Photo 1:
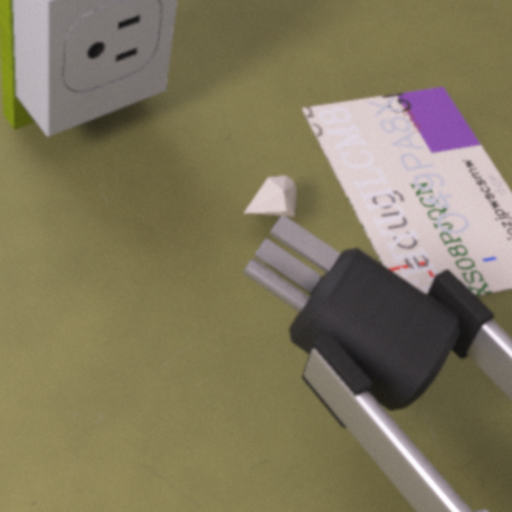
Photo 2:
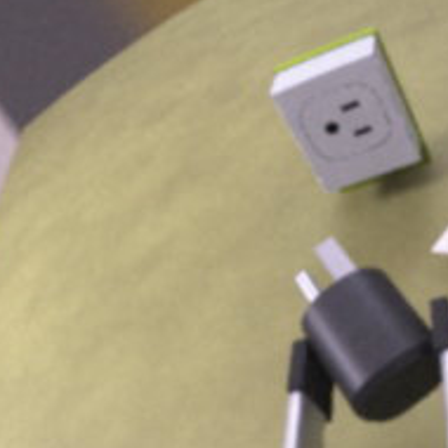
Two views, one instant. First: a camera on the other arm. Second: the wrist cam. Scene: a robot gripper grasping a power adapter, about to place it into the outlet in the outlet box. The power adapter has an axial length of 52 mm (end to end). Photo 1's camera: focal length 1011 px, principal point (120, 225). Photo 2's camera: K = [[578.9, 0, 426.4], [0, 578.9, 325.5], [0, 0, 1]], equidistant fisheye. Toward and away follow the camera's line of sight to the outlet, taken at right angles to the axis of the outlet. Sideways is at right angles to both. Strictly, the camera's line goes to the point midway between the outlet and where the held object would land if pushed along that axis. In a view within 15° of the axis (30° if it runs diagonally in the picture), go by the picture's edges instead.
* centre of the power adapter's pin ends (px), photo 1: (258, 249)
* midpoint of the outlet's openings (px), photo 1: (113, 44)
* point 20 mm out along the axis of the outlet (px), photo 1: (149, 85)
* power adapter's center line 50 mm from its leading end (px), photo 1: (425, 364)
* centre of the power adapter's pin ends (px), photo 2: (318, 265)
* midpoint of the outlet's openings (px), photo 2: (345, 123)
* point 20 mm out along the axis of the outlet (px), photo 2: (342, 147)
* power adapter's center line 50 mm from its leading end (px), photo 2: (403, 385)
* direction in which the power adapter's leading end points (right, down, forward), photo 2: [-0.54, -0.66, 0.52]
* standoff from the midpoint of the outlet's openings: 82.4 mm
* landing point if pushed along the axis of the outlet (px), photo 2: (333, 132)
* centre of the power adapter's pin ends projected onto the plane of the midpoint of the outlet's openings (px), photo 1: (94, 55)
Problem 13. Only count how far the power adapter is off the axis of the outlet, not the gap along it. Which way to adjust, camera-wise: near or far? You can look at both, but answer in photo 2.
Near.
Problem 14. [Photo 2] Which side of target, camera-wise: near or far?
Far.
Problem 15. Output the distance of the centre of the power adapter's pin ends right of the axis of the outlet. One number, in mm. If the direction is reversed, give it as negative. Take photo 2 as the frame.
-4.4
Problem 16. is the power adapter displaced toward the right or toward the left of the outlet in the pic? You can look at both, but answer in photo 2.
toward the left
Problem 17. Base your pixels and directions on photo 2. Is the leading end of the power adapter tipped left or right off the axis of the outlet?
left
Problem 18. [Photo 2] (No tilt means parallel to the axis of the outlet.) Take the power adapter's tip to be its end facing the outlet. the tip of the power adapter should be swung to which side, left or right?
right
